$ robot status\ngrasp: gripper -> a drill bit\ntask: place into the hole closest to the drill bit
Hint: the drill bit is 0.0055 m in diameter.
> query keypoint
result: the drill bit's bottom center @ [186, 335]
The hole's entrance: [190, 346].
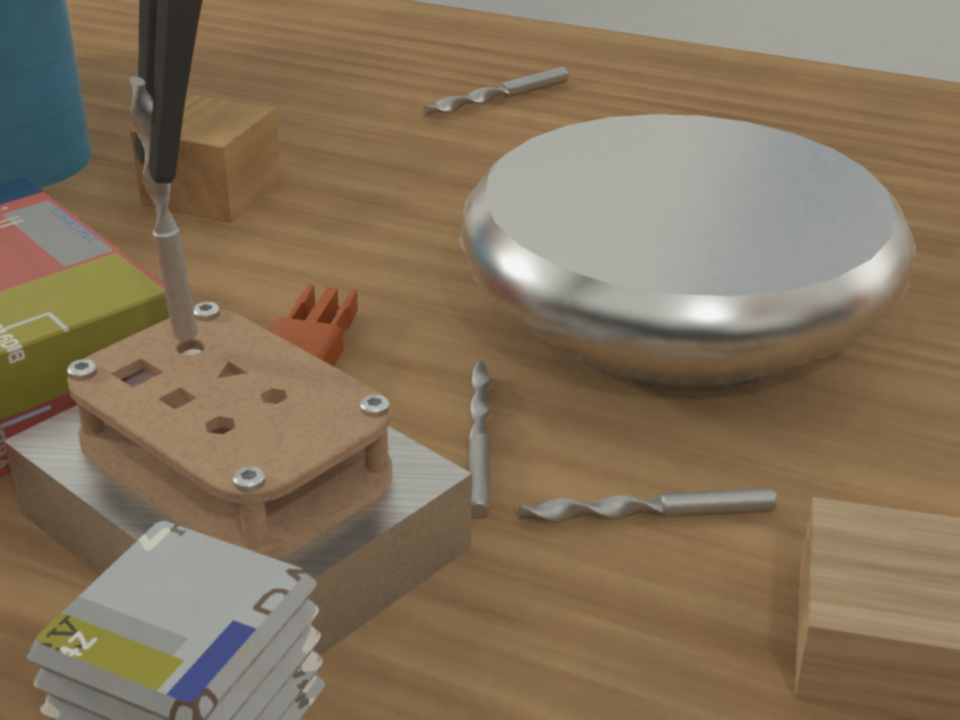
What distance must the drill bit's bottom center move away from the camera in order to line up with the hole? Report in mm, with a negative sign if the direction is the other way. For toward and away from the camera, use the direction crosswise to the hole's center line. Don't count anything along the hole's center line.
1.9
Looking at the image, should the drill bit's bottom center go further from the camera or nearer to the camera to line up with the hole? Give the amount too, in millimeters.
1.9 mm further
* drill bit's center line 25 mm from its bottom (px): [167, 237]
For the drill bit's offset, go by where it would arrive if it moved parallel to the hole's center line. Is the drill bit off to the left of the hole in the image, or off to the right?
It's off to the left.
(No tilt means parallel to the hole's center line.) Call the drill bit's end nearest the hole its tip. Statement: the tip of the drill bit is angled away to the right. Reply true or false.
true
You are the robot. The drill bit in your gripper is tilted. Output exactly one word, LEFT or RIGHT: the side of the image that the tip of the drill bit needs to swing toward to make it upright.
LEFT
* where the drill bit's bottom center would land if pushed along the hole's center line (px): [188, 351]
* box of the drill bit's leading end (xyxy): [176, 330, 196, 341]
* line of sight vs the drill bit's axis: 58°
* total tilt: 3°
